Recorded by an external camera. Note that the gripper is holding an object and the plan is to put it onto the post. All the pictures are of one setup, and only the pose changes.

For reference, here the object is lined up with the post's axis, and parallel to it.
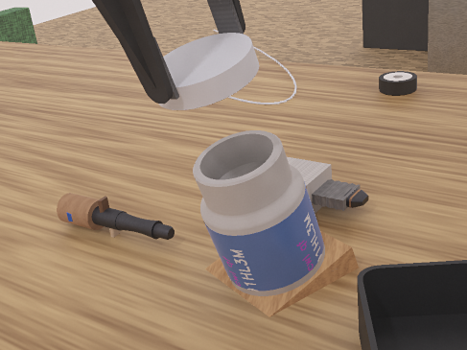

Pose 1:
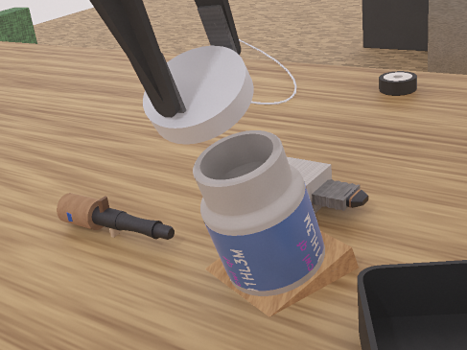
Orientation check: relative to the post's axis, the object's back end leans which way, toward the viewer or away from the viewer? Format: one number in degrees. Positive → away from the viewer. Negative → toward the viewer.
-16

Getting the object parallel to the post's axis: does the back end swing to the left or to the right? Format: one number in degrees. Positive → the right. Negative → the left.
6

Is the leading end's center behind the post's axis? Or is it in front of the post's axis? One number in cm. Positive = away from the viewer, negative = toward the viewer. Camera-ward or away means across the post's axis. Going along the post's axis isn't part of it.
-0.26
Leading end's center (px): x=202, y=102
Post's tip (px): x=236, y=155
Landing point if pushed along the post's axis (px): x=226, y=162

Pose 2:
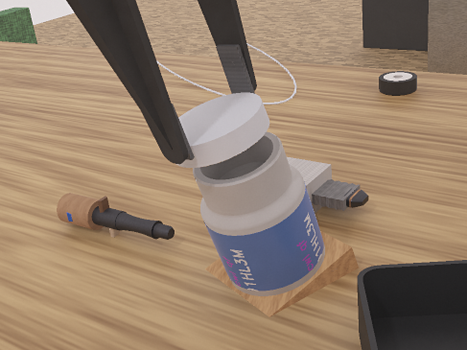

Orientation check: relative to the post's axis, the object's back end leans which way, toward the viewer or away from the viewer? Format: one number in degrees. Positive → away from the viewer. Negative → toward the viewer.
6

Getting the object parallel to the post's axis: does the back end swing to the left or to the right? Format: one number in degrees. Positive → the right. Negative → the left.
2

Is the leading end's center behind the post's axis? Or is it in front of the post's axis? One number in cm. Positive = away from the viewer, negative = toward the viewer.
-0.33
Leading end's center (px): x=220, y=139
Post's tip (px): x=236, y=155
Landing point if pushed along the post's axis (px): x=229, y=162

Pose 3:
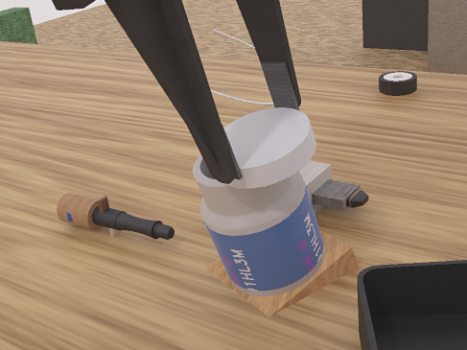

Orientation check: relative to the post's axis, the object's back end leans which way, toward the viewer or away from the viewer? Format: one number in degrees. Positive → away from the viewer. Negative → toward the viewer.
0

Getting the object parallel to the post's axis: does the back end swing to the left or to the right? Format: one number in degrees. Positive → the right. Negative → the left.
0

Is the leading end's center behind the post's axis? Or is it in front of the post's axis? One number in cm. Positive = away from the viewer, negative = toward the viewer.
-1.10
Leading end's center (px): x=265, y=156
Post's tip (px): x=236, y=155
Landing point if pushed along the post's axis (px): x=265, y=157

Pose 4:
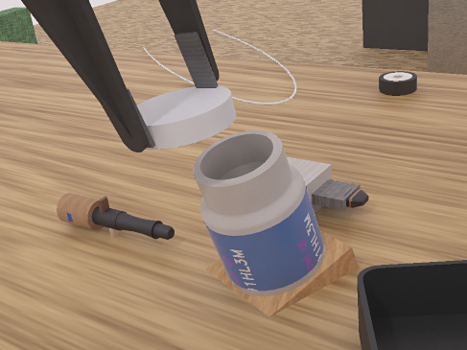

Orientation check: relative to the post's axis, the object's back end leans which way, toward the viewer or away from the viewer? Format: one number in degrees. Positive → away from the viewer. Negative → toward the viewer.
8

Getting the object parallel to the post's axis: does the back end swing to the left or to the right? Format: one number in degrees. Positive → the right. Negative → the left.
-8

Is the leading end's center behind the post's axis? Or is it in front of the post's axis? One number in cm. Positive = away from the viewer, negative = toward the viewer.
-0.59
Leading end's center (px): x=183, y=127
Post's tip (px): x=236, y=155
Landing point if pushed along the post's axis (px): x=204, y=175

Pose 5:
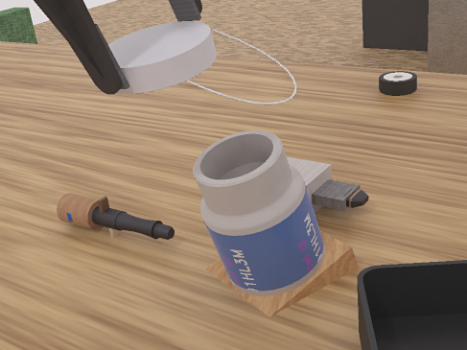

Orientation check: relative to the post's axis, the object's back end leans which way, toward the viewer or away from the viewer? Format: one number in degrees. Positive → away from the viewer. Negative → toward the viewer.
1

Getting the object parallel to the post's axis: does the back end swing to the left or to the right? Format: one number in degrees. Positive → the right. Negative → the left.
-6

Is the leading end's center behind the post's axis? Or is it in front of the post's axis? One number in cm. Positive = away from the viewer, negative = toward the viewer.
-0.90
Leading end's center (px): x=160, y=68
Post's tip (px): x=236, y=155
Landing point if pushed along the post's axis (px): x=207, y=178

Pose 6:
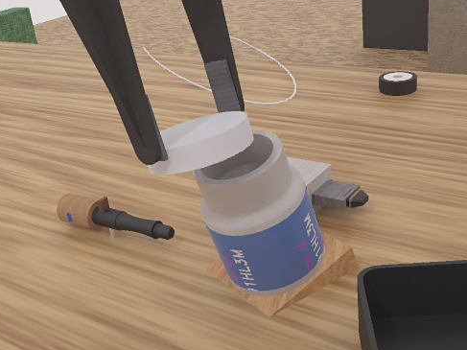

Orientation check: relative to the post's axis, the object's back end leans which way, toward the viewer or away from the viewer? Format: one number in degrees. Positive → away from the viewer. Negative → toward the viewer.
15

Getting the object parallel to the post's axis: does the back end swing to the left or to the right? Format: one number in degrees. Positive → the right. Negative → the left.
-5

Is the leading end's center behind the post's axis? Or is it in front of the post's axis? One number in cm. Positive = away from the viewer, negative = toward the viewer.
-1.65
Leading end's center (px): x=201, y=153
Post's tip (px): x=236, y=155
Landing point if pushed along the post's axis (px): x=214, y=184

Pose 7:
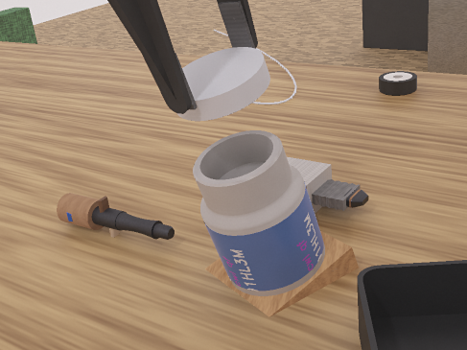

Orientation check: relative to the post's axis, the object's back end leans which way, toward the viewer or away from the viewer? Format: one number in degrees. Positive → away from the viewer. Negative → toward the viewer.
-1

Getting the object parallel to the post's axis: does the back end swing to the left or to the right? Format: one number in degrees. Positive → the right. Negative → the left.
1

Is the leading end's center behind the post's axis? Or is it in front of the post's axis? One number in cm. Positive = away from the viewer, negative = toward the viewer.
1.73
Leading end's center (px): x=222, y=92
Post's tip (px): x=236, y=155
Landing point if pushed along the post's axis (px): x=238, y=136
